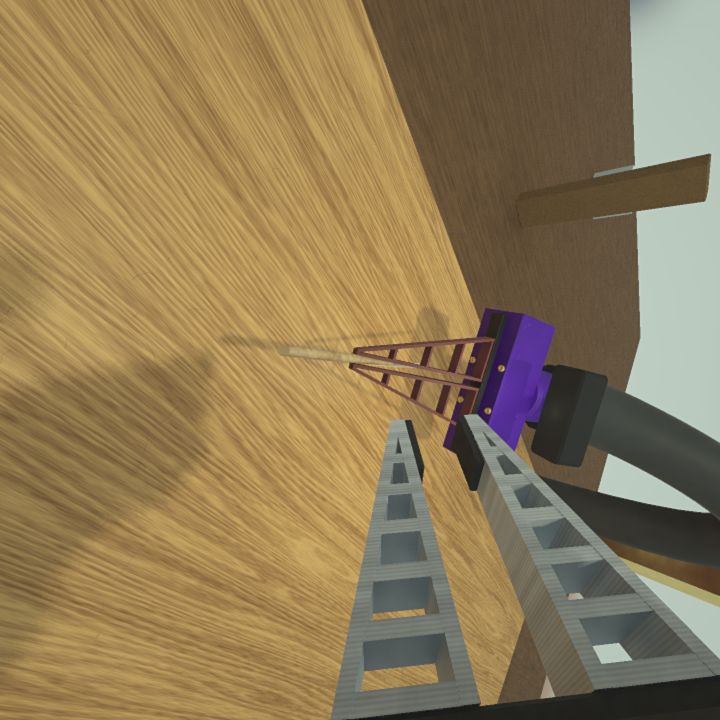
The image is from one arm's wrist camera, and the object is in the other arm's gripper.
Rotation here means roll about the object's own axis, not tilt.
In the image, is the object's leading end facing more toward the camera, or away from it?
Toward

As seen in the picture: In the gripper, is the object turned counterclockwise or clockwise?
Counterclockwise

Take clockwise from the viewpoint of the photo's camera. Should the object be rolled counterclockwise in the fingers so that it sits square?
No
